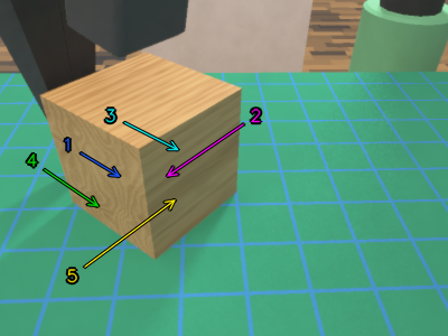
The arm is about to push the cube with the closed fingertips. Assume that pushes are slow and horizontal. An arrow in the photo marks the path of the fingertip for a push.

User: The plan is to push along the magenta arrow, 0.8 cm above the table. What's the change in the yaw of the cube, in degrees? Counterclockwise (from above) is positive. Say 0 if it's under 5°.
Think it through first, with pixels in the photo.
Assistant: The push goes from (243, 124) to (168, 175).
In the photo, it goes mostly left.
The center of mass is at (150, 149). Projected to the push's height, it's at (154, 184).
The push's line passes through the center of mass.
Pushing left, through the center of mass, slides it with almost no turn.
Answer: 0
